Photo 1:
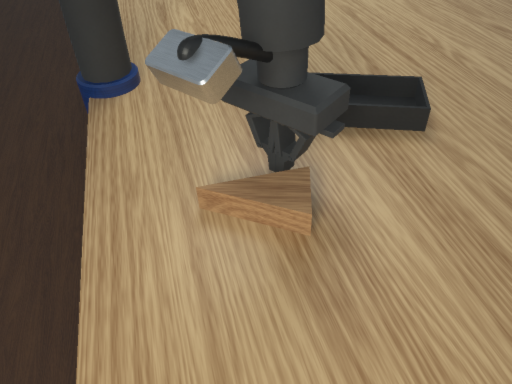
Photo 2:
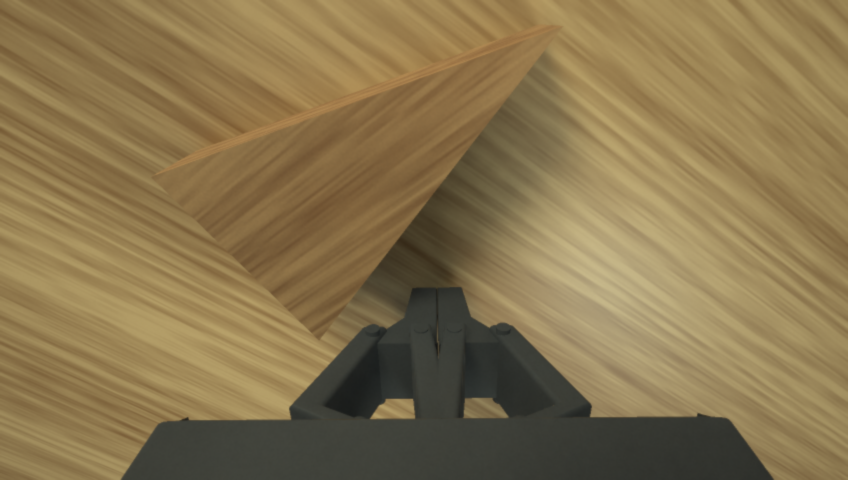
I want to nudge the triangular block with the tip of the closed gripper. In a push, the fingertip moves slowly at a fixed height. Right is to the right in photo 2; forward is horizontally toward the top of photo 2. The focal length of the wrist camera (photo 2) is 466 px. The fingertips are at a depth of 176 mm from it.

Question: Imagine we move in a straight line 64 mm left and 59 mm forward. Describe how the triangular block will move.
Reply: It slides, and turns clockwise by about 60° (seen from above).

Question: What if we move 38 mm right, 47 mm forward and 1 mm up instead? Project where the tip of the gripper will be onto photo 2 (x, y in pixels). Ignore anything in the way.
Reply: [554, 196]

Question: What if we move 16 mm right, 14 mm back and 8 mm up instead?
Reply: [479, 358]

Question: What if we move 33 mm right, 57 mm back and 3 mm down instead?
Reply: [512, 418]

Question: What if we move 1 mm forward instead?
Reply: [437, 310]

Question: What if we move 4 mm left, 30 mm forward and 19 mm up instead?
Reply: [425, 268]
